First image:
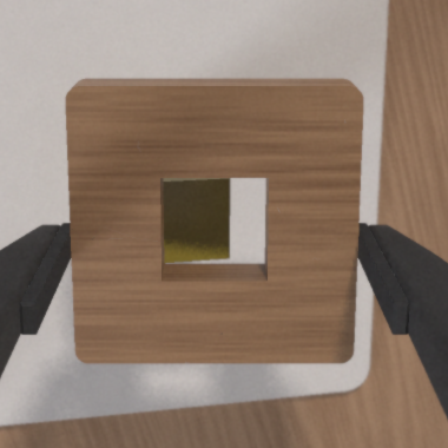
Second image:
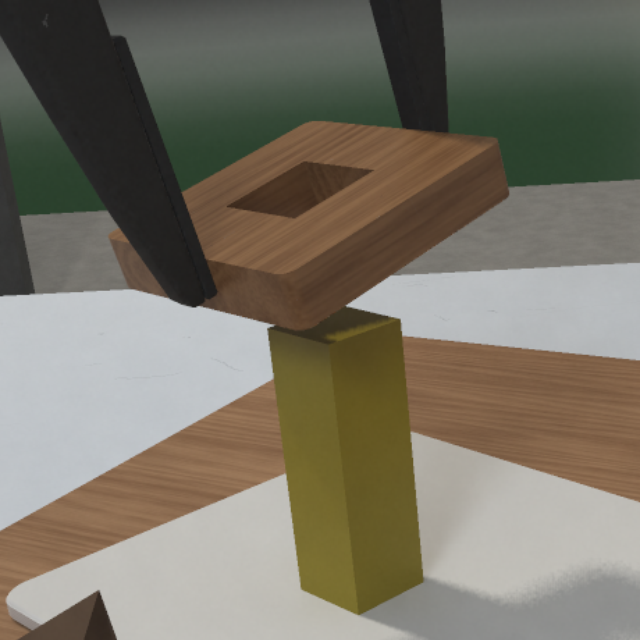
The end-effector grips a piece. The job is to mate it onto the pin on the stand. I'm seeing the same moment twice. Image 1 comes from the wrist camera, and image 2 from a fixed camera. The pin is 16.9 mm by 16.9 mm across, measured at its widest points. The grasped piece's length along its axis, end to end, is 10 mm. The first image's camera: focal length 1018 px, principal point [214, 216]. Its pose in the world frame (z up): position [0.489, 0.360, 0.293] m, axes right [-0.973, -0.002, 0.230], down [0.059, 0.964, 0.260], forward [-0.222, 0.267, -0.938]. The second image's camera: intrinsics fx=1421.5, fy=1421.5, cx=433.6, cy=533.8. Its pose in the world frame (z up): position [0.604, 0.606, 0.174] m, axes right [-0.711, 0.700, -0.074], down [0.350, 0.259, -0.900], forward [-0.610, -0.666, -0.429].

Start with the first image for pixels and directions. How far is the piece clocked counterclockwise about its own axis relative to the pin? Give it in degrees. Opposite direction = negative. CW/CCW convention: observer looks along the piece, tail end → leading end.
0.3
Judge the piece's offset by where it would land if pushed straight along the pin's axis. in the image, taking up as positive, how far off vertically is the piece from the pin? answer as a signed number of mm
+4.9 mm
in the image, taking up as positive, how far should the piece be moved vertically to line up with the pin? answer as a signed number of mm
-4.9 mm
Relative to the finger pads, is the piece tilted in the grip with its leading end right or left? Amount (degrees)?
0.0 deg
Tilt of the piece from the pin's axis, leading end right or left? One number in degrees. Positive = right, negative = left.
13.3
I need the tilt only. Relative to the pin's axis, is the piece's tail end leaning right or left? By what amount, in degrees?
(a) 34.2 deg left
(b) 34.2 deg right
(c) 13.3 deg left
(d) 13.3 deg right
c
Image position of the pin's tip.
[189, 221]
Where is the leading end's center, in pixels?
[214, 215]
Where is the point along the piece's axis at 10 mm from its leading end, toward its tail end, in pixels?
[214, 230]
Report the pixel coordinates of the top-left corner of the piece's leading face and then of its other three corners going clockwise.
[72, 78], [356, 78], [346, 343], [82, 343]
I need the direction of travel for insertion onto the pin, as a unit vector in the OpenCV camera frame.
[-0.23, -0.26, 0.94]
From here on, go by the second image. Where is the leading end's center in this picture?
[316, 241]
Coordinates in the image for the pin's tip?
[333, 323]
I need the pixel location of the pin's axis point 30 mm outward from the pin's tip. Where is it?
[315, 153]
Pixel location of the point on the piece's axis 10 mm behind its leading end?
[299, 188]
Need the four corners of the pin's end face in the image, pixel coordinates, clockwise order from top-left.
[267, 328], [338, 304], [400, 319], [328, 344]
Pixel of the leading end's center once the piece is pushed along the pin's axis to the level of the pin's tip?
[324, 316]
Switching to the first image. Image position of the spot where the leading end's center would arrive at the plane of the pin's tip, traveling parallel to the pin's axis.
[198, 197]
